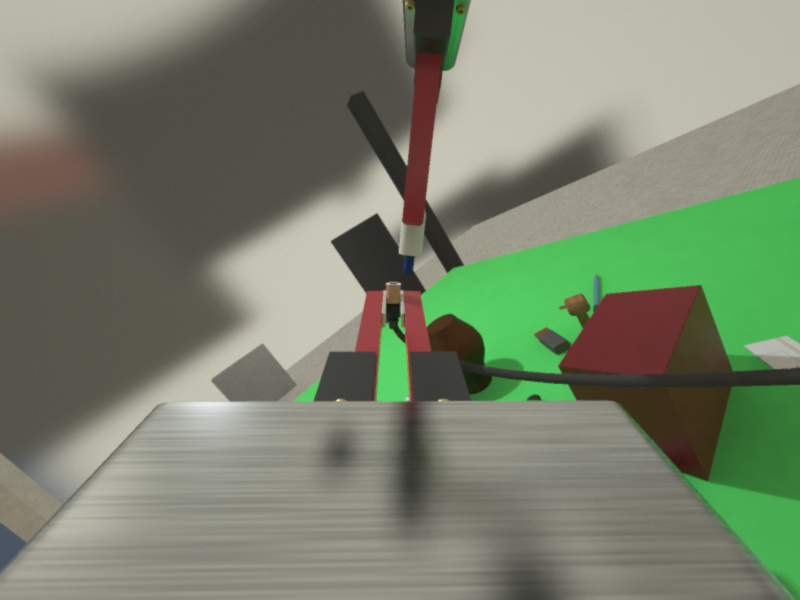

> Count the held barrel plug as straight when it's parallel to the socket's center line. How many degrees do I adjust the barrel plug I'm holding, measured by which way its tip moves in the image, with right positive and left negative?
5°
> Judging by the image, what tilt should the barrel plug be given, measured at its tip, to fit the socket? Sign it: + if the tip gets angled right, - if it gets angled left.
5°
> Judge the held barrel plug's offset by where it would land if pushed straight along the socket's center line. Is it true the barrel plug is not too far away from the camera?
Yes
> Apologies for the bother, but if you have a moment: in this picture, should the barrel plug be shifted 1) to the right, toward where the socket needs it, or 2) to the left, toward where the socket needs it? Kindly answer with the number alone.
2
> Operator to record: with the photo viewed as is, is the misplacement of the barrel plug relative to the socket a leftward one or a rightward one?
Rightward
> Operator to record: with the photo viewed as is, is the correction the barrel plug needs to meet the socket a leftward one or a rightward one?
Leftward
